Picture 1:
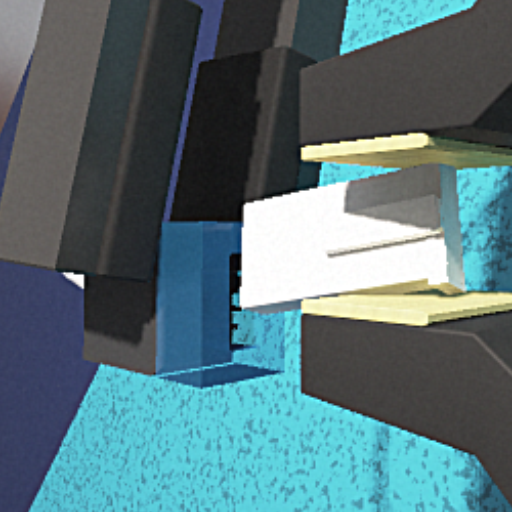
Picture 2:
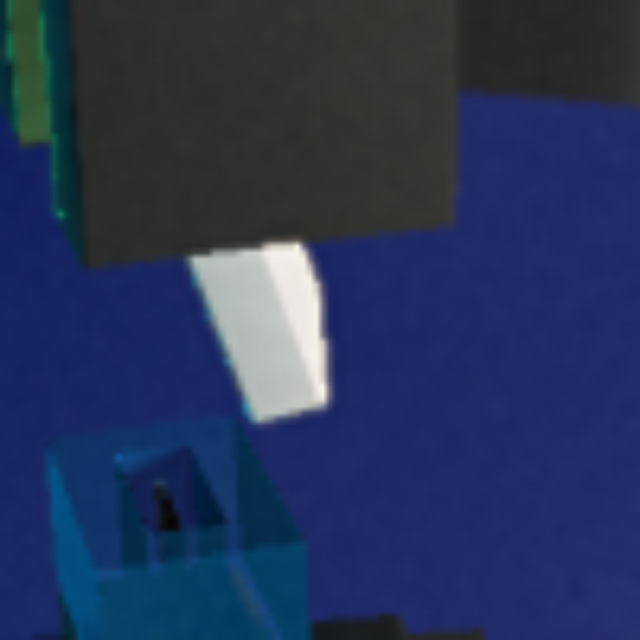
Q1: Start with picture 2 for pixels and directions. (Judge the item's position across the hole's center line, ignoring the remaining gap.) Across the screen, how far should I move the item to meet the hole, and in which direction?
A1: 8.3 mm to the left
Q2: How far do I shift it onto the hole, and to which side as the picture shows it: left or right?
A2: 8.3 mm to the left
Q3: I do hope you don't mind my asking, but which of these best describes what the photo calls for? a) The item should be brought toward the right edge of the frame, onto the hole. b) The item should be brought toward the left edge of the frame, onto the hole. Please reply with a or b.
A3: b
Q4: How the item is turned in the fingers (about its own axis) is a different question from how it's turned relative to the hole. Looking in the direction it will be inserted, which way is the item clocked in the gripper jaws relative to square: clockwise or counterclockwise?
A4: Clockwise
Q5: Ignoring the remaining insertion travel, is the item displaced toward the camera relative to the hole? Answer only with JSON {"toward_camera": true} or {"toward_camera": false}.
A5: {"toward_camera": true}
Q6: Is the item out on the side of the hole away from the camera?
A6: No
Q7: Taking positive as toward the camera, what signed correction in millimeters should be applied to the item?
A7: -4.7 mm
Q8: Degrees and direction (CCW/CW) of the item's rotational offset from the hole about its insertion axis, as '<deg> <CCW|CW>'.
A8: 14.5 CW
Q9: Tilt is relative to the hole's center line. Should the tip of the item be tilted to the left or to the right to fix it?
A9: The tip should be tilted to the left.
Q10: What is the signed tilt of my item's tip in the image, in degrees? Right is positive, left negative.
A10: 15.7°
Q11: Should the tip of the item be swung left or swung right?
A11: It should be swung left.
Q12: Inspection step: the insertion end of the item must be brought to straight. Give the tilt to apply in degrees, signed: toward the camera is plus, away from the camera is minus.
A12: 13.6°
